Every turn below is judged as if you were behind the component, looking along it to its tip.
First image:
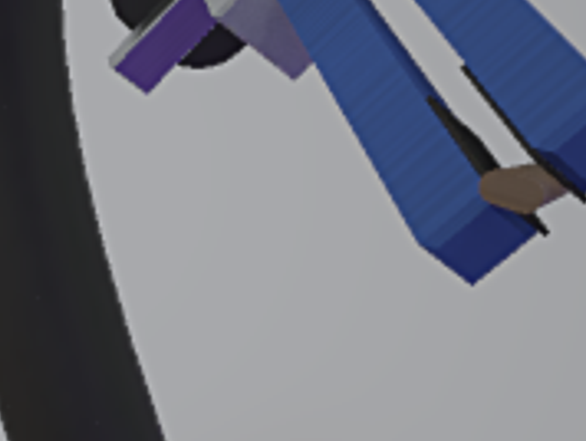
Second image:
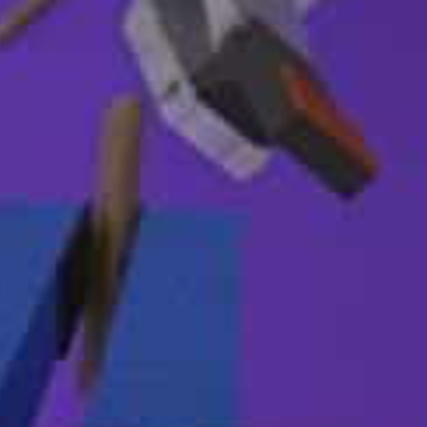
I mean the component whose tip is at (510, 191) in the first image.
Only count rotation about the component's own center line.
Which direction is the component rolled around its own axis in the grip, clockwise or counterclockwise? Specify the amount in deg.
Clockwise, 30°

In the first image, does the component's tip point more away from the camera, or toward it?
Toward

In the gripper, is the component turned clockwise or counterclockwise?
Clockwise
